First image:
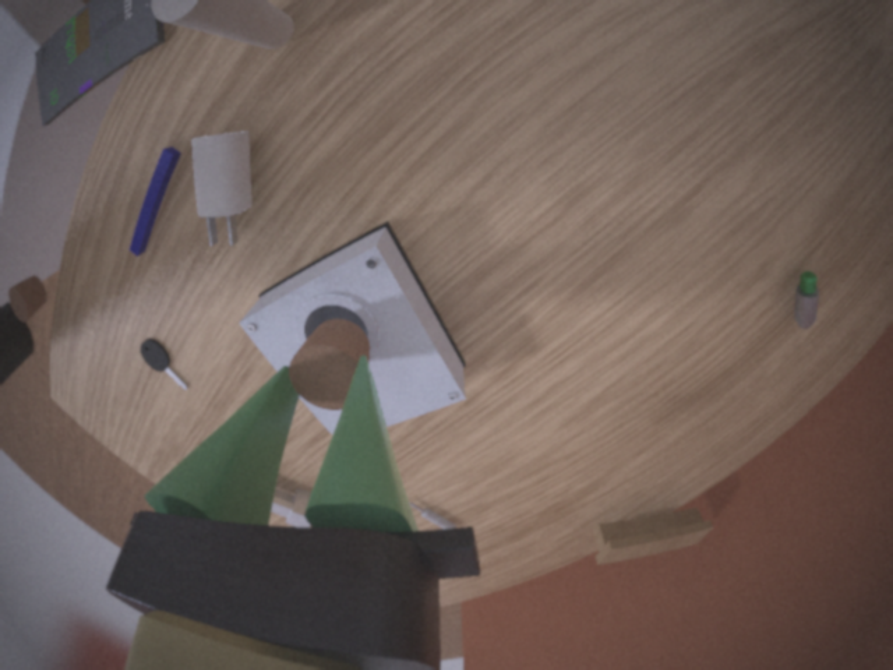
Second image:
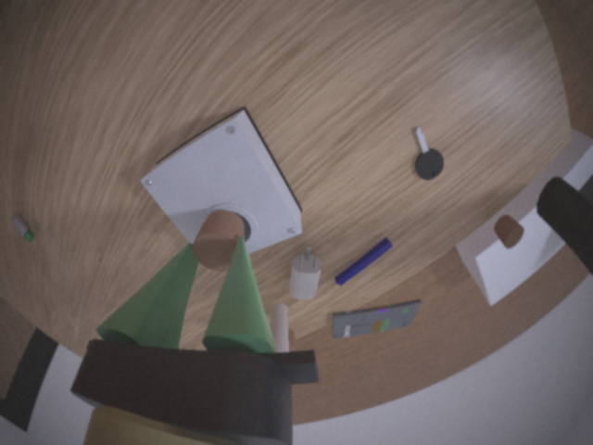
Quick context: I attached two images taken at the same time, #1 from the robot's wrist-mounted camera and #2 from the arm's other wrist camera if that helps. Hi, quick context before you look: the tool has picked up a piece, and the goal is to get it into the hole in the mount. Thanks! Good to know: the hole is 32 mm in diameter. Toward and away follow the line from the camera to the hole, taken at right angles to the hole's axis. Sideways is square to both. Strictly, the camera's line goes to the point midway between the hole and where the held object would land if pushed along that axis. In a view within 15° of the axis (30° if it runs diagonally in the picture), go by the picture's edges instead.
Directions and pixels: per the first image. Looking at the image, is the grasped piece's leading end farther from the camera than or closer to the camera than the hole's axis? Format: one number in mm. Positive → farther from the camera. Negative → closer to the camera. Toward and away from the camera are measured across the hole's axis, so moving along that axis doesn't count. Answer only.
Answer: 3.0
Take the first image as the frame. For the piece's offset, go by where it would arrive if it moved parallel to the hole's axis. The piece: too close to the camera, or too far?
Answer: Too far
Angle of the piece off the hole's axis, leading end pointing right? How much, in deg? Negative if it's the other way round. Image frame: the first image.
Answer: 2
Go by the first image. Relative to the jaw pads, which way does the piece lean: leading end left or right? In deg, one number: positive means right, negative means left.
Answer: 1
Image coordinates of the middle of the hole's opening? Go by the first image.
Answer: (335, 334)
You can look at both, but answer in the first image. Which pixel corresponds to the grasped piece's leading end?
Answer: (341, 345)
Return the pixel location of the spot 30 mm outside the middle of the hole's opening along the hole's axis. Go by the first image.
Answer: (319, 373)
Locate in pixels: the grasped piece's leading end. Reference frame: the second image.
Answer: (224, 226)
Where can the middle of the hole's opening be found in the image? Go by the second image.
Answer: (229, 229)
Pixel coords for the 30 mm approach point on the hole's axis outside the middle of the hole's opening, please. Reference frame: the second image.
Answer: (221, 257)
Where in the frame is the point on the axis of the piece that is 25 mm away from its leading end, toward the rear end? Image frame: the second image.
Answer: (218, 250)
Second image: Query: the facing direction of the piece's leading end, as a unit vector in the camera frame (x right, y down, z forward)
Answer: [-0.04, -0.62, 0.78]
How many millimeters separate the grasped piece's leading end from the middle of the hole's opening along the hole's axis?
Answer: 2.4 mm
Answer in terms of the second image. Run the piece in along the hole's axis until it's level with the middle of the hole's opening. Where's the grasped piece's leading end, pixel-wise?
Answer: (225, 224)
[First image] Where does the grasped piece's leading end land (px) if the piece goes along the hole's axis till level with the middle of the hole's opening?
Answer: (342, 342)
